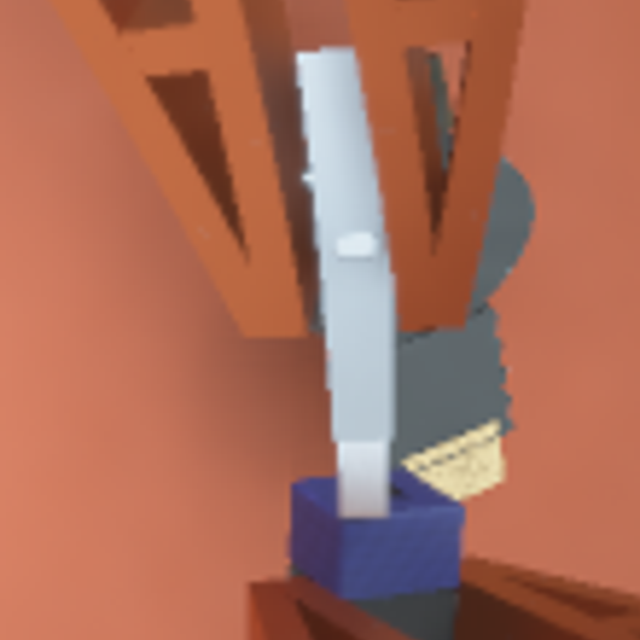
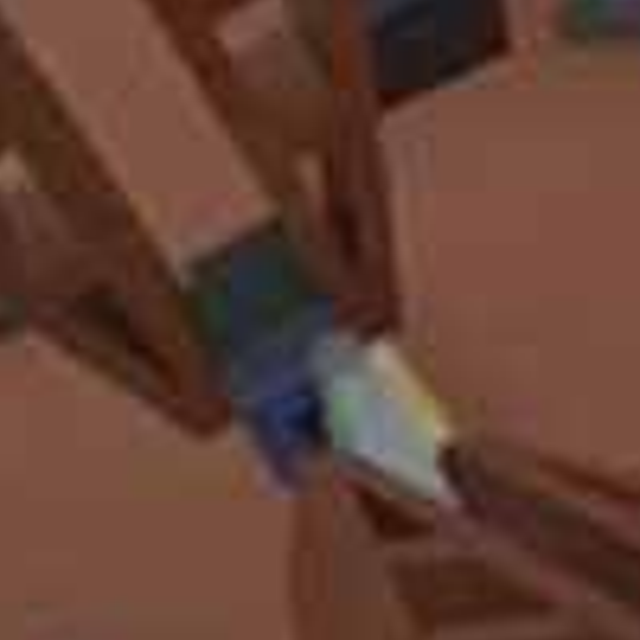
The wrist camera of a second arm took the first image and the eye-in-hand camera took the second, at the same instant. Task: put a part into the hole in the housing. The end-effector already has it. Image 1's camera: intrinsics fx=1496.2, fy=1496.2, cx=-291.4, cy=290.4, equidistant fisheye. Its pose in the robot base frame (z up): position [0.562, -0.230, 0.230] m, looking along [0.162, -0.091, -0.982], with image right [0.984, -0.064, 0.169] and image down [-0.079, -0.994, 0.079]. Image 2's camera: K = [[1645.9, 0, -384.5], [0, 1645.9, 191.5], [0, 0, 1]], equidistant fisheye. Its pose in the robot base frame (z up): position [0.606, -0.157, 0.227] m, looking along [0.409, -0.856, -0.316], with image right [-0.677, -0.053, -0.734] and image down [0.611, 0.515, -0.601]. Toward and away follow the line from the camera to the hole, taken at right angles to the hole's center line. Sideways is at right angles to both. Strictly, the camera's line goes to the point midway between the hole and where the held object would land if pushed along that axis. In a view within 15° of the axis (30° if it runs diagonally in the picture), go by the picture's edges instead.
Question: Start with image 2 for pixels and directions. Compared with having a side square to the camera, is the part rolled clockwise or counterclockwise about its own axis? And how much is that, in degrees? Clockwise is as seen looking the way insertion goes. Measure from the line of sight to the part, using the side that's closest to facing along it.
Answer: Hard to tell from this view: somewhere between 45.0° clockwise and 1.0° counterclockwise. A closer look or another angle would help.
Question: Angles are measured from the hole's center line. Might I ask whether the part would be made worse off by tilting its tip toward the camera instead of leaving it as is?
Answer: Yes
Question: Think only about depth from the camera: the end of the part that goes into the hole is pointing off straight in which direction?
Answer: Toward the camera
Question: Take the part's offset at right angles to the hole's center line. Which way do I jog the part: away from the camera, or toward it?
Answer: away
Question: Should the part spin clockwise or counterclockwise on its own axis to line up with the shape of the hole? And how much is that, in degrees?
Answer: Can't tell exactly from this view: probably between 5.0° counterclockwise and 51.0° counterclockwise. I'd look again from closer, or from another side.
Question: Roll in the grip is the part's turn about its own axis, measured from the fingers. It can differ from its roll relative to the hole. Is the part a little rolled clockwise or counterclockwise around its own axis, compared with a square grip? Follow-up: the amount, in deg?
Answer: Unclear from this view: probably between 19.0° clockwise and 27.0° counterclockwise. I'd look again from closer, or from another side.
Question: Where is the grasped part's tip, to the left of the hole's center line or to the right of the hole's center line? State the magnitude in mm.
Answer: 3.9 mm right
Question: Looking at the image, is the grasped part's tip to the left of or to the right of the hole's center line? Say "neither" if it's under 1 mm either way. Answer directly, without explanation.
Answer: Right
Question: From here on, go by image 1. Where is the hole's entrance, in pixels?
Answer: (377, 491)
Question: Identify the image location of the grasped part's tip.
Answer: (362, 514)
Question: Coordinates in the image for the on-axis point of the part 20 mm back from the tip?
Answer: (354, 246)
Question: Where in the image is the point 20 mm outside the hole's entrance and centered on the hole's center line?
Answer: (386, 241)
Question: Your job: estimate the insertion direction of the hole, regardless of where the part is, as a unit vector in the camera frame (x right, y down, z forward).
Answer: [0.05, 0.99, 0.16]
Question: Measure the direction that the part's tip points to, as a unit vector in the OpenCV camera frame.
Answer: [0.03, 1.00, -0.05]
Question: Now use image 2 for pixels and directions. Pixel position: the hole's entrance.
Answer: (316, 423)
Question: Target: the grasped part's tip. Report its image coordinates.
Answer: (333, 347)
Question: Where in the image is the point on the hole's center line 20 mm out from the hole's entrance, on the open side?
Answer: (378, 581)
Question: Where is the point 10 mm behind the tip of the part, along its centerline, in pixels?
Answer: (373, 437)
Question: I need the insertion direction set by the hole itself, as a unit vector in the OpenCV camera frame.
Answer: [0.10, -0.47, 0.88]
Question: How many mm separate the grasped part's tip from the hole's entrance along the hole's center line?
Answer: 0.6 mm
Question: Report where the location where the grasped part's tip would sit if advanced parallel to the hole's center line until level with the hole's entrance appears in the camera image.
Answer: (331, 343)
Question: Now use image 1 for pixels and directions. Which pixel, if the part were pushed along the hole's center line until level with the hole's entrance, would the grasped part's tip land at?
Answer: (361, 521)
